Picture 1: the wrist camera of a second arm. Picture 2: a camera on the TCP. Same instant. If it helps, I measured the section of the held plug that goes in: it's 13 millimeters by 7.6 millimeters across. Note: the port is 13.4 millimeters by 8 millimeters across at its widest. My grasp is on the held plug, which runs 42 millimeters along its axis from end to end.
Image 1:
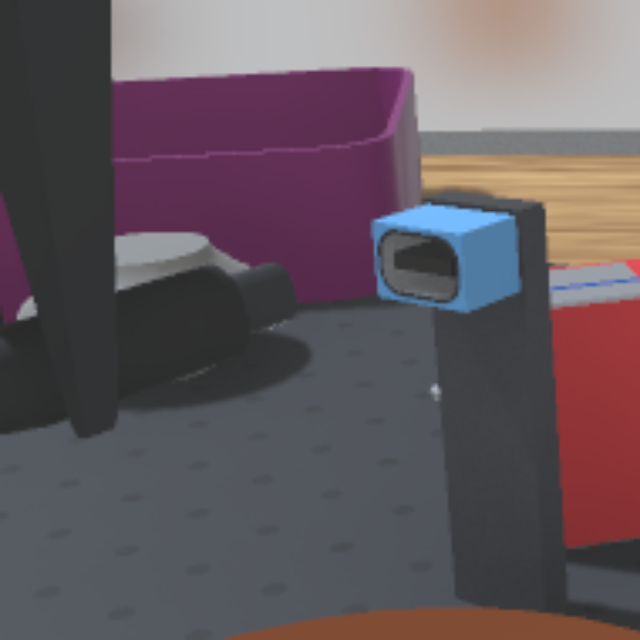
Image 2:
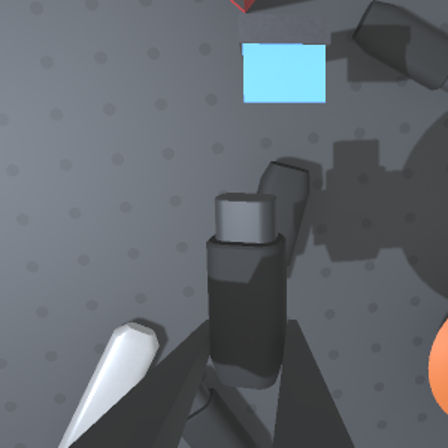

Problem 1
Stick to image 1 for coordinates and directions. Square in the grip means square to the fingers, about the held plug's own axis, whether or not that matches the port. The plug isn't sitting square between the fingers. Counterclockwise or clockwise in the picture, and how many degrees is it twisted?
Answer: Counterclockwise, 9°

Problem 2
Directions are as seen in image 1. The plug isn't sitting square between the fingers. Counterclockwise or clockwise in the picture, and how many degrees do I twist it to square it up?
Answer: Clockwise, 9°

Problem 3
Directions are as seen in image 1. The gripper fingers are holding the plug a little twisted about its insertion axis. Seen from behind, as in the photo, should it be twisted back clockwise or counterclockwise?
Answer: Clockwise

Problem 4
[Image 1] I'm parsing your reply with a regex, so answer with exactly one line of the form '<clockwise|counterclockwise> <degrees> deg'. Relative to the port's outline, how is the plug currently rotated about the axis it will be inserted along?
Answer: counterclockwise 17 deg

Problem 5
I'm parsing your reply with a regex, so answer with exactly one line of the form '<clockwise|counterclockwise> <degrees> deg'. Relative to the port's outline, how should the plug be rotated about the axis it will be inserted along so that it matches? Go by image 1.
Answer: clockwise 17 deg

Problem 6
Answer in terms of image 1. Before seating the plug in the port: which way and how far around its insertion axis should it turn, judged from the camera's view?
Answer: clockwise 17°

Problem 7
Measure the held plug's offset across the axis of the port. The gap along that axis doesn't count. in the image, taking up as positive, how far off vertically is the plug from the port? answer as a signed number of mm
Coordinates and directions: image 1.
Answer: +2.8 mm

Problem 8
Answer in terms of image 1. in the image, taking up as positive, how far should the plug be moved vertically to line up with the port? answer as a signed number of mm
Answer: -2.8 mm

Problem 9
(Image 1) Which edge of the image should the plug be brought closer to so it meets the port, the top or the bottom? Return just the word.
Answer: bottom

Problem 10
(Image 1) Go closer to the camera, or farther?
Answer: Closer.

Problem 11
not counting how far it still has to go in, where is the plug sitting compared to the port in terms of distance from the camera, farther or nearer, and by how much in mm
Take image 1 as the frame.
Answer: farther, 7.6 mm
